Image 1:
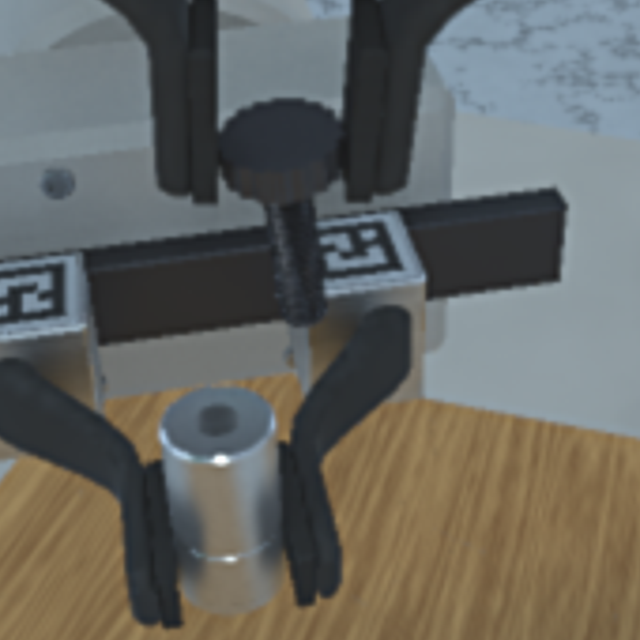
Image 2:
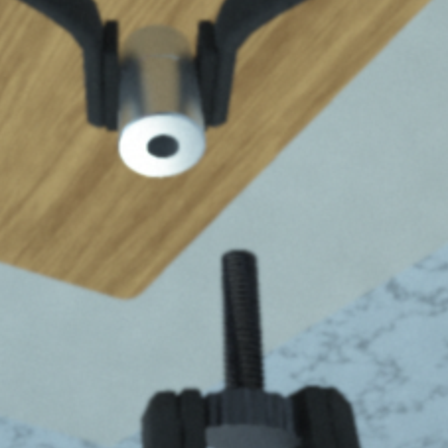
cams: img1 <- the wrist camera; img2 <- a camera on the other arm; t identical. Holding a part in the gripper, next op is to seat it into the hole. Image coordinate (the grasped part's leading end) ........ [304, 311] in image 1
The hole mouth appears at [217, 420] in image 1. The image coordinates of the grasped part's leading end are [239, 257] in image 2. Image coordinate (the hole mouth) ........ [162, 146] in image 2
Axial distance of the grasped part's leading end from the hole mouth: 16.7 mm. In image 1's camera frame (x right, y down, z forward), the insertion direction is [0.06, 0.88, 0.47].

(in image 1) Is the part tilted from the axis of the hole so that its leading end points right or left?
Right

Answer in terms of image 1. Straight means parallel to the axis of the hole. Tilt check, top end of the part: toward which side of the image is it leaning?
Left

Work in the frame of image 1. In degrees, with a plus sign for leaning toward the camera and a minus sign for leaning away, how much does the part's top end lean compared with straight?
+8°

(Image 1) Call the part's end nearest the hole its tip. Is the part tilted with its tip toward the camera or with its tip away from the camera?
It's tilted 8° with its tip away from the camera.

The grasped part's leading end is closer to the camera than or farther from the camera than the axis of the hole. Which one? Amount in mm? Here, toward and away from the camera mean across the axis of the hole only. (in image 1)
Closer, 3.9 mm

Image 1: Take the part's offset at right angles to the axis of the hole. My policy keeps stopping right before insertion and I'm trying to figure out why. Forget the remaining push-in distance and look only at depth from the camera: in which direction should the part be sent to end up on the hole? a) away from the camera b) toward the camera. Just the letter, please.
a
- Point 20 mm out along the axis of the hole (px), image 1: [202, 272]
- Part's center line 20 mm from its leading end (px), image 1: [282, 158]
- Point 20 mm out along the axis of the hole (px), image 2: [169, 255]
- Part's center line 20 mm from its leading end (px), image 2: [245, 413]
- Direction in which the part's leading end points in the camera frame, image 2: [0.06, -0.74, 0.67]
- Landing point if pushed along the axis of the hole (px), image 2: [224, 169]
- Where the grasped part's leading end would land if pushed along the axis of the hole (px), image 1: [310, 436]

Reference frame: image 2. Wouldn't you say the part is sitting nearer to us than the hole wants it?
No
